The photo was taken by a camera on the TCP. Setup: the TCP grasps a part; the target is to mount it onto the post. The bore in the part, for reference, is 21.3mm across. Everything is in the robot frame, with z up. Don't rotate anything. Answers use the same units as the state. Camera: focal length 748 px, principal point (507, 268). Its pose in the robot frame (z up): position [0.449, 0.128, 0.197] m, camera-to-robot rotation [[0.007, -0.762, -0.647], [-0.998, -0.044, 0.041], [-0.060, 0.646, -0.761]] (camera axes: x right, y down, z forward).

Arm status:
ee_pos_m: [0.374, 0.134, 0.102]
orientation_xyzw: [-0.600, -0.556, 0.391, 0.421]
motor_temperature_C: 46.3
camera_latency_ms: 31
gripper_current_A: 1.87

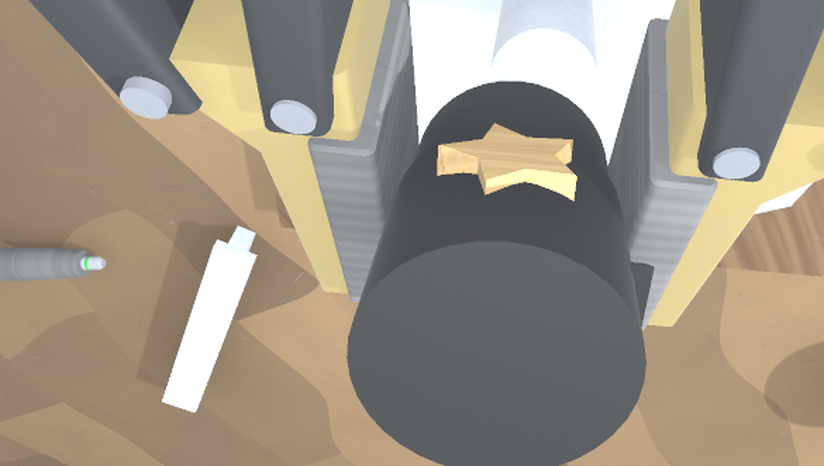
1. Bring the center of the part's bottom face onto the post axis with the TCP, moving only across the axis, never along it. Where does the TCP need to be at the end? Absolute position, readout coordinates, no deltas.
[0.377, 0.130, 0.102]
